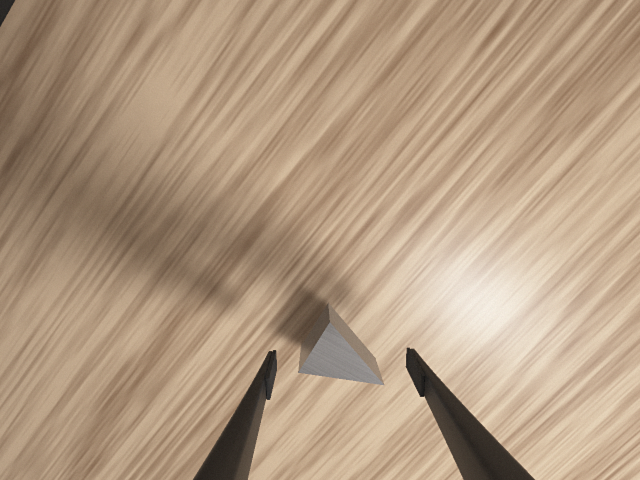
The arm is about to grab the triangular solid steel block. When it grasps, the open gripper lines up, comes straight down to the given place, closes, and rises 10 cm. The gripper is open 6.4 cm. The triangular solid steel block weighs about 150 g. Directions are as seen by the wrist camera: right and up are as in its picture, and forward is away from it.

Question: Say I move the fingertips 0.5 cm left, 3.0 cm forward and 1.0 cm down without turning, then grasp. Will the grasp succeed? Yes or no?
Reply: Yes

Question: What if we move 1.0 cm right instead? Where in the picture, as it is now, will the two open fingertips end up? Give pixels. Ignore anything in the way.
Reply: (296, 359) and (425, 357)

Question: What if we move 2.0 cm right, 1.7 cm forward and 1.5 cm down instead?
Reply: (316, 373) and (432, 371)

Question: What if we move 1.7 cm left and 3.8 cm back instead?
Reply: (215, 400) and (388, 397)

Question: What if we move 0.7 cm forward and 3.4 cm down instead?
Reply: (278, 419) and (401, 417)

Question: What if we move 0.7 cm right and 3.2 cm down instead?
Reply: (290, 424) and (419, 422)

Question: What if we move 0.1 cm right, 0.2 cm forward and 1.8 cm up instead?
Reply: (280, 322) and (407, 320)

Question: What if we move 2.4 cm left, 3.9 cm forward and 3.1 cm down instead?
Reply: (247, 384) and (349, 383)
